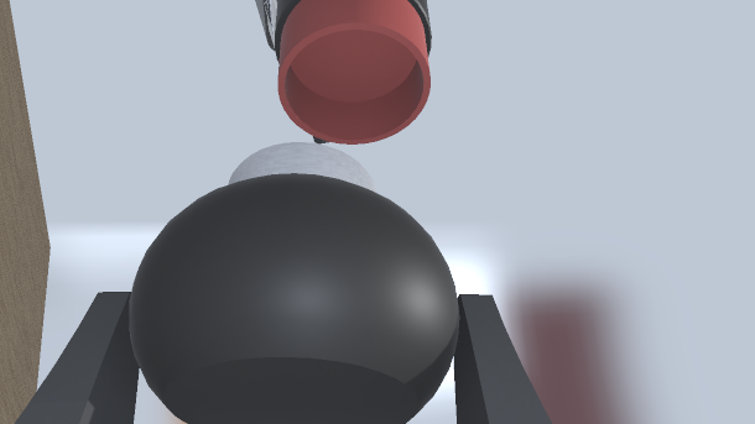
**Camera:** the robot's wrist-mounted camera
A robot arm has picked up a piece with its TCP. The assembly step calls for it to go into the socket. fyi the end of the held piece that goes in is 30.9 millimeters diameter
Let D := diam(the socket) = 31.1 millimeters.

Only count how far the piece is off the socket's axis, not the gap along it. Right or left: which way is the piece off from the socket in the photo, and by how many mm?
Left, 11.0 mm

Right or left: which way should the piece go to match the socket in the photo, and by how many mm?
Right, 11.0 mm

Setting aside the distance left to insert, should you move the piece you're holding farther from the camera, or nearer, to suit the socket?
Nearer

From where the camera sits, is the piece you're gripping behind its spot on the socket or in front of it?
Behind
